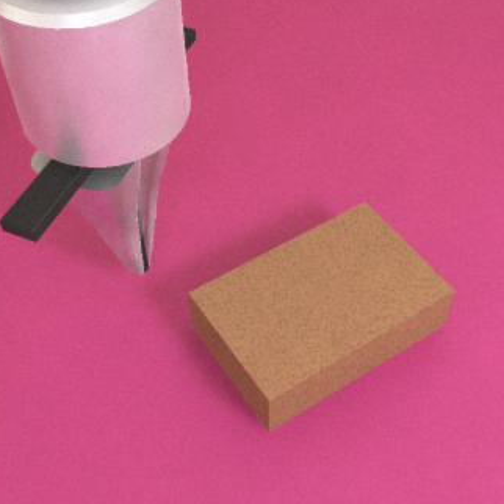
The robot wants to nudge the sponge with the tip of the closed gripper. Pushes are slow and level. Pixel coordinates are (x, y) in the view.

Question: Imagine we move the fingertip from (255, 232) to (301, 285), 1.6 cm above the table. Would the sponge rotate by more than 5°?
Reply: No.
